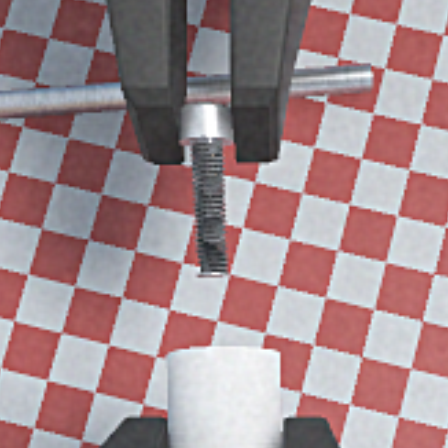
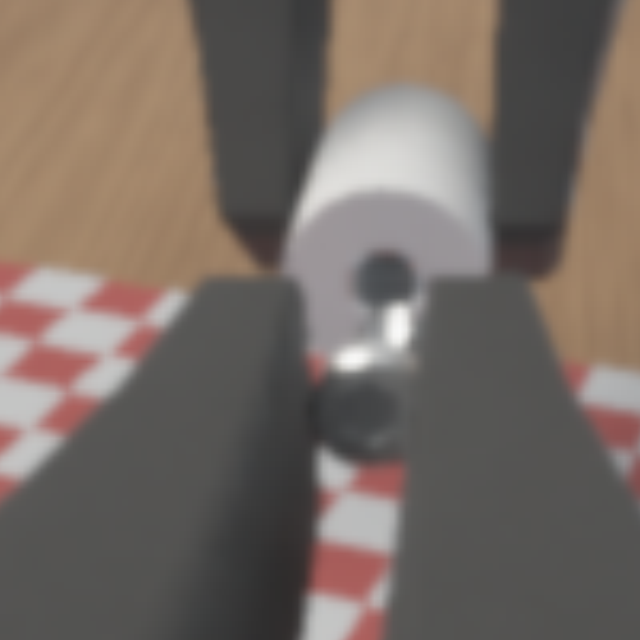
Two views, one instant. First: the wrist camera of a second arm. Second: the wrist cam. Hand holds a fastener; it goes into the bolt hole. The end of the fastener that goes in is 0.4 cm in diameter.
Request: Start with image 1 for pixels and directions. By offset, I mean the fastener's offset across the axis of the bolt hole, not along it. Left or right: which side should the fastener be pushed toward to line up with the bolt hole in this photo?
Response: right
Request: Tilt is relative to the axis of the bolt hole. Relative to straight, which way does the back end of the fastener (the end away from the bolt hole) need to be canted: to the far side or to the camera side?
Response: Far side
